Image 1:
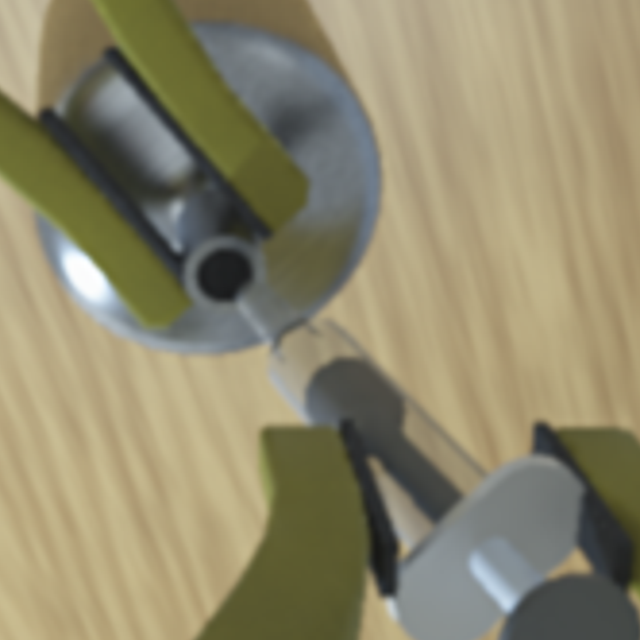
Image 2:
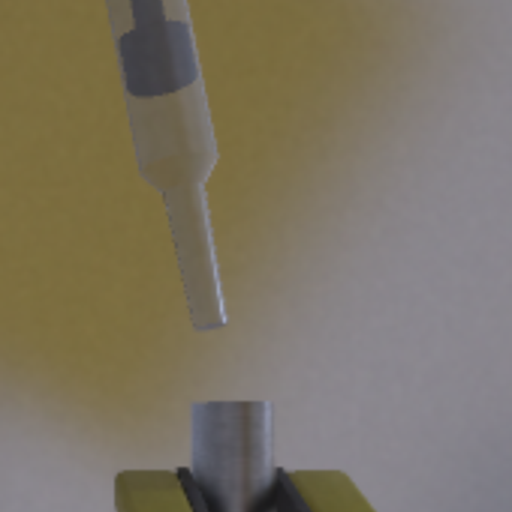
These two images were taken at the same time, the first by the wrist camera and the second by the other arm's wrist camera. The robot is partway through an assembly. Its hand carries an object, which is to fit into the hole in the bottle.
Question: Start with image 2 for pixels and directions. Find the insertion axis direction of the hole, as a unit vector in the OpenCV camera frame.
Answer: [0.00, 1.00, 0.01]
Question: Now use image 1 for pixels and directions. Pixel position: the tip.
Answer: [254, 297]
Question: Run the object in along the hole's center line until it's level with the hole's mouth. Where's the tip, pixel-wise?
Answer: [247, 269]
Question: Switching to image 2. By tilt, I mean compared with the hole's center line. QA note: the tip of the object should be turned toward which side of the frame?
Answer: Left
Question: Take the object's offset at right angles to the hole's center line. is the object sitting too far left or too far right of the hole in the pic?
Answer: too far left
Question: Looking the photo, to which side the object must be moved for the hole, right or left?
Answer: Right
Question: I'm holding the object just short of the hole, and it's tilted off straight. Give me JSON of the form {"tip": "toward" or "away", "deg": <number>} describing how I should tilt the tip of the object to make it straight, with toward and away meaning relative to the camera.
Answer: {"tip": "away", "deg": 5}
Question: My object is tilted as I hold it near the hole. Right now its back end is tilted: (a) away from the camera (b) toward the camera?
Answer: a
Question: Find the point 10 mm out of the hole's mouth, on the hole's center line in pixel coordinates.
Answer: [233, 318]
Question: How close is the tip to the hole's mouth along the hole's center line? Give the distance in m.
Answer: 0.009 m
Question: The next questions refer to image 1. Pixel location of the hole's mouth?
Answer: [225, 275]
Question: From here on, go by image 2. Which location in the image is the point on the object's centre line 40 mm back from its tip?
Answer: [148, 10]
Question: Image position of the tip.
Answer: [210, 326]
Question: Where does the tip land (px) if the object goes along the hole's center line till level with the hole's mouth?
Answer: [210, 403]
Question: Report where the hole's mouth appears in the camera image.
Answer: [233, 403]
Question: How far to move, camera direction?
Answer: 1 mm toward the camera.
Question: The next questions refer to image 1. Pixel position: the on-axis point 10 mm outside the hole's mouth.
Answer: [231, 306]
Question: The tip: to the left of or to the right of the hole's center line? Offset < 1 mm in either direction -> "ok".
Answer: right
